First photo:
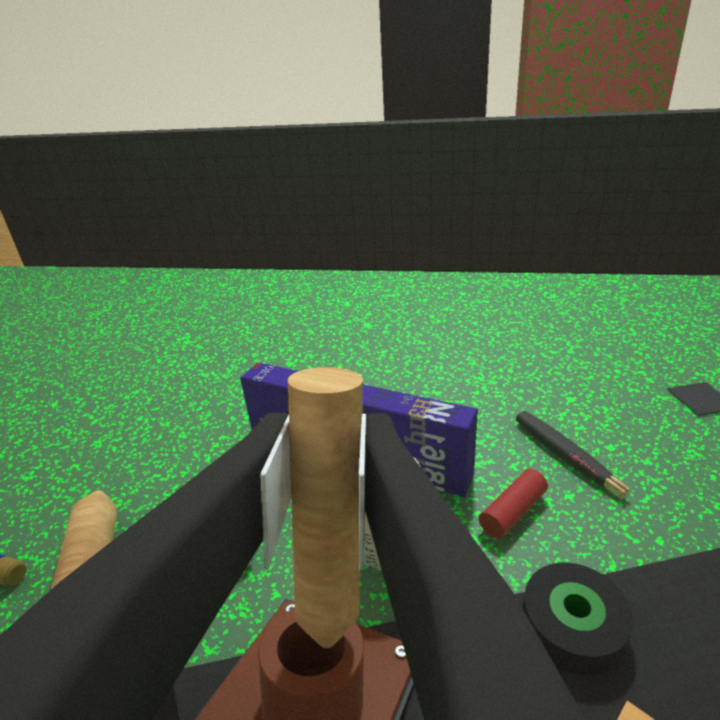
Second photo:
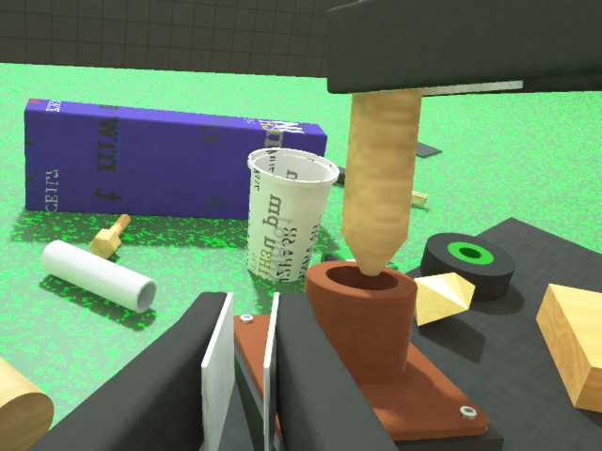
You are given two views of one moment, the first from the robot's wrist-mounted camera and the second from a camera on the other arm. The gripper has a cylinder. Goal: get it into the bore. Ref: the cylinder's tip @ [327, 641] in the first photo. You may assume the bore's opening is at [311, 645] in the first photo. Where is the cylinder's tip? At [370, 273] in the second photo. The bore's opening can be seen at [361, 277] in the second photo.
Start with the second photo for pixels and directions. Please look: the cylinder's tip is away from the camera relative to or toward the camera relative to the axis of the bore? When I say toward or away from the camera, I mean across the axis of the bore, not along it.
away

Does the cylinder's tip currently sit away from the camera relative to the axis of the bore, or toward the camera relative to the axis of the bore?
away

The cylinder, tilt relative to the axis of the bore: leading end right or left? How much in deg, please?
right, 3°

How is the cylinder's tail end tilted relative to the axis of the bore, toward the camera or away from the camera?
away

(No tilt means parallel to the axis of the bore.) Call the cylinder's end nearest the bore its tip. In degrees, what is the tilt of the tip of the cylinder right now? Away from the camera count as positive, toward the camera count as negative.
-2°
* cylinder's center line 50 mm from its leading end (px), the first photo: [326, 503]
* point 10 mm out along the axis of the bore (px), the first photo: [310, 621]
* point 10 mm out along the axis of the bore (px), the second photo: [366, 245]
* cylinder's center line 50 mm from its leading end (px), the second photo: [385, 105]
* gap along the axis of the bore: 0.3 mm
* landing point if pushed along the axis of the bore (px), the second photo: [370, 274]
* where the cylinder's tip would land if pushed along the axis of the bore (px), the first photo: [327, 642]
